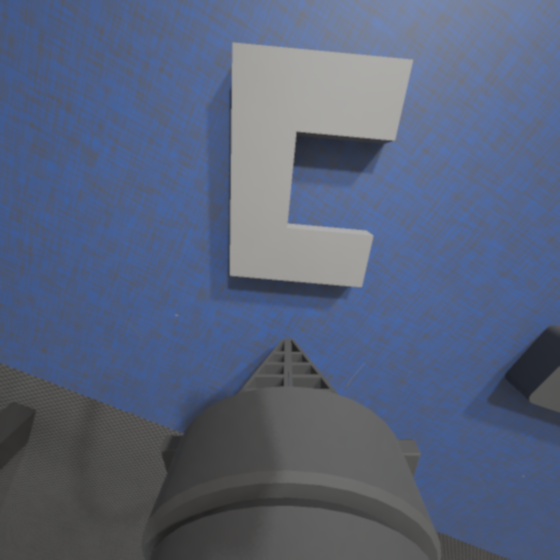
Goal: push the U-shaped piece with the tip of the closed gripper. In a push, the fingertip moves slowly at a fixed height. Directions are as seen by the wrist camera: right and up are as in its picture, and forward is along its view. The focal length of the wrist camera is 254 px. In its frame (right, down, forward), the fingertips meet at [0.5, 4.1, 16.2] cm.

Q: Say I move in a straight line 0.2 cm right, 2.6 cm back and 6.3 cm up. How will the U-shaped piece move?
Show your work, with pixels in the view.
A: The push goes from [287, 344] to [293, 238].
In the view, it goes mostly up.
The center of mass is at [296, 183].
The push's line passes through the center of mass.
Pushing up, through the center of mass, slides it with almost no turn.
Answer: It slides along with almost no turn.

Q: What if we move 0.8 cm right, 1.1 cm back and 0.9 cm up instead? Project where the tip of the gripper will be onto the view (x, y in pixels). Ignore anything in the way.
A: [301, 333]

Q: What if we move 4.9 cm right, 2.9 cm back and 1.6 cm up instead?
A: [383, 327]

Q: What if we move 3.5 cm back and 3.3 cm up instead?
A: [290, 296]

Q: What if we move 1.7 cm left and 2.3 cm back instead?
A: [257, 354]

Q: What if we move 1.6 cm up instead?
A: [287, 319]

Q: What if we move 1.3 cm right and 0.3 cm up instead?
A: [308, 339]
